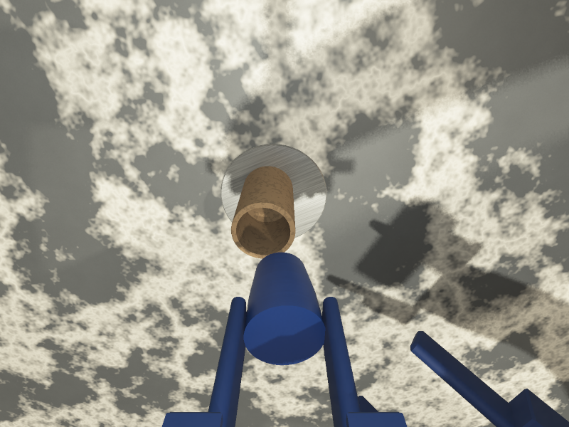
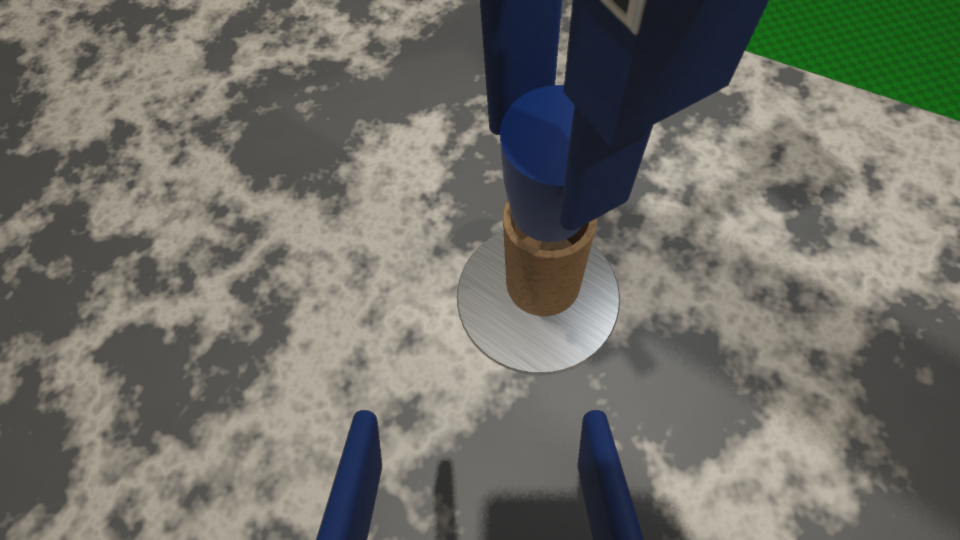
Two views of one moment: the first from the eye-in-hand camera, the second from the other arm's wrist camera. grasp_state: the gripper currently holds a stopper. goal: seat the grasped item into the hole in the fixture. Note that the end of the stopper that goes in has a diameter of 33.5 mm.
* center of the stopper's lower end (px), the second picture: (548, 208)
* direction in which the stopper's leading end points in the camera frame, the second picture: [0.04, 0.38, 0.92]
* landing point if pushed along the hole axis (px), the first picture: (281, 244)
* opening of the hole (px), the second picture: (549, 215)
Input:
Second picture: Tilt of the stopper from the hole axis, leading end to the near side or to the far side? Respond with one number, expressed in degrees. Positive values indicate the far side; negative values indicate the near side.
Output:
3
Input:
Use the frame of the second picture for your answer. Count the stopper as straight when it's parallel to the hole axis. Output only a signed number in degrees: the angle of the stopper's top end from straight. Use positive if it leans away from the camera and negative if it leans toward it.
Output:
-3
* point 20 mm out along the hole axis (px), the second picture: (552, 189)
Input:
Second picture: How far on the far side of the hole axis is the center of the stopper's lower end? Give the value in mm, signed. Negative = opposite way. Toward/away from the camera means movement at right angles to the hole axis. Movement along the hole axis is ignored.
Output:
-14.4
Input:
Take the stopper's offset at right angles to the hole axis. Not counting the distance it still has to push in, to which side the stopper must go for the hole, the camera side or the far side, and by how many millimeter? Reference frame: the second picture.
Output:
To the far side, 14.4 mm.
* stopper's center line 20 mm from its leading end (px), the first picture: (282, 297)
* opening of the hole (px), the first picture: (263, 232)
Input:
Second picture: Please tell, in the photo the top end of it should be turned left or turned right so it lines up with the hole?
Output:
left
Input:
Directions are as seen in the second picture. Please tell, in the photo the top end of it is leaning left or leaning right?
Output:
right
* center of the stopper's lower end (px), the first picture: (280, 273)
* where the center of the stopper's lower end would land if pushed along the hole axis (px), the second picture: (545, 245)
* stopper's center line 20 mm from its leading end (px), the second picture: (553, 178)
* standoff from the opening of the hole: 29.2 mm
